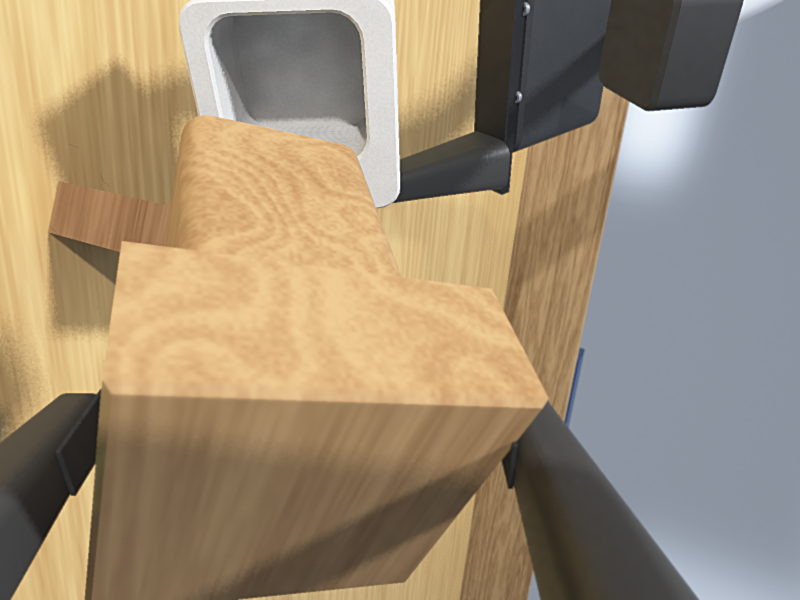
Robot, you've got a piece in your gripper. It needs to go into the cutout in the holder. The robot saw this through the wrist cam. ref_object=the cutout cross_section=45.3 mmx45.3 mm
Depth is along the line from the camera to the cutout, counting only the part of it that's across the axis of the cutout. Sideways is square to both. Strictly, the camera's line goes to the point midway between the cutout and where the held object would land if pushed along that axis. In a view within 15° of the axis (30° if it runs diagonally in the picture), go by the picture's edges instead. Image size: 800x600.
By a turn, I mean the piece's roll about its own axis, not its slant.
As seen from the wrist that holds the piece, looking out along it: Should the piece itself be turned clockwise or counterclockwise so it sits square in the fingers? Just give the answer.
counterclockwise
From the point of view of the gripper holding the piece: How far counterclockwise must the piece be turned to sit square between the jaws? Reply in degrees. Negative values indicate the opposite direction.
21
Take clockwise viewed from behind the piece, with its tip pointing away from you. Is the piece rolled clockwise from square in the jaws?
yes
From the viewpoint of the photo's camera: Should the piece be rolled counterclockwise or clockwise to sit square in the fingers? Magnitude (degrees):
21° counterclockwise
